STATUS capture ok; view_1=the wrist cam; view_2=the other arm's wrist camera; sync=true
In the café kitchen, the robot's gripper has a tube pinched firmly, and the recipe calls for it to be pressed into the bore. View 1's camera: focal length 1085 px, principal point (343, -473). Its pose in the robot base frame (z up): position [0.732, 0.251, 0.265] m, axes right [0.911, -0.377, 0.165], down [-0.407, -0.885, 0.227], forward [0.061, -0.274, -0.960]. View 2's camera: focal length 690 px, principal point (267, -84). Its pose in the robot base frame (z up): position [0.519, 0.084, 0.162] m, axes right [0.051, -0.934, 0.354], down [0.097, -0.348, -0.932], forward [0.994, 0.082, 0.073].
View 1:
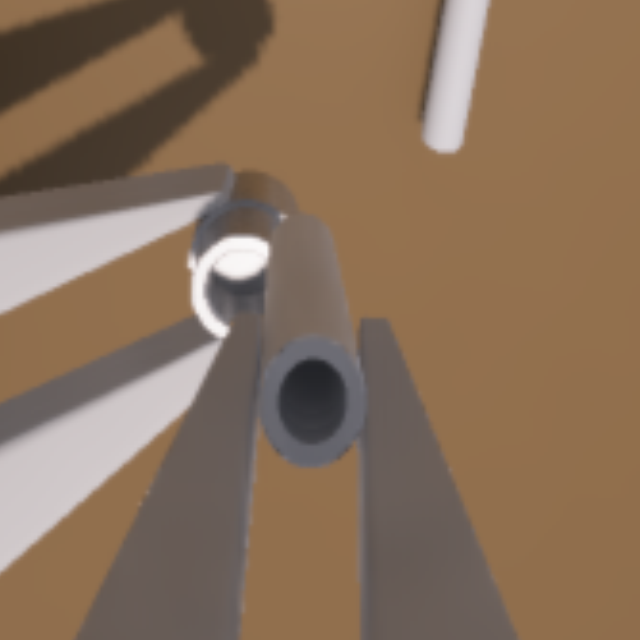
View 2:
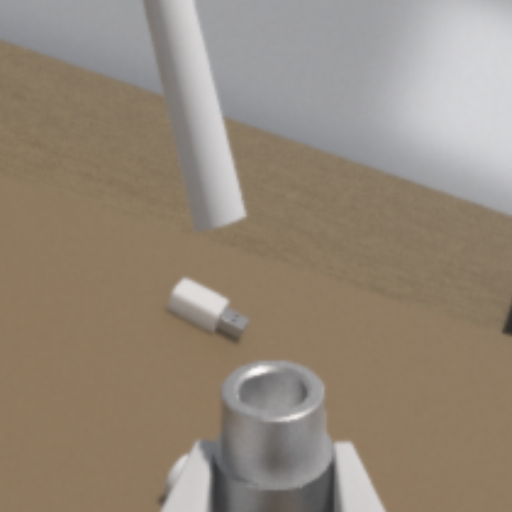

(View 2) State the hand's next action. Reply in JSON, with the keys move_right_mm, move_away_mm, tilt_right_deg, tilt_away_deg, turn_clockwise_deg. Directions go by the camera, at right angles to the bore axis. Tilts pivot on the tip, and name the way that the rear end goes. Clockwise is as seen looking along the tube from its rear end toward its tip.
{"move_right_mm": 11.0, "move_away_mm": -20.6, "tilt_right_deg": 15, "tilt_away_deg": -11, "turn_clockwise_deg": 0}
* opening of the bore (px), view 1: (241, 288)
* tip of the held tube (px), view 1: (301, 252)
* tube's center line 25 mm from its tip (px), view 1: (303, 283)
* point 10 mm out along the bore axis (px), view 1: (237, 319)
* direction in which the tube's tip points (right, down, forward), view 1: [-0.05, 0.41, 0.91]
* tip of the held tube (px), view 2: (220, 222)
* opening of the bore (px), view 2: (272, 387)
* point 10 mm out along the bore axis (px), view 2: (272, 334)
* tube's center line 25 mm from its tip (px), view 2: (194, 114)
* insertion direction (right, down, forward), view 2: [0.01, 1.00, -0.10]
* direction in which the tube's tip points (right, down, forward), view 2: [0.26, 0.93, -0.26]
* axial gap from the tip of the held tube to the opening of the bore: 24.8 mm
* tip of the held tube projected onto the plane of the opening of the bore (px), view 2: (220, 335)
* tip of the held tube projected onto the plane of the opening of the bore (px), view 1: (303, 185)
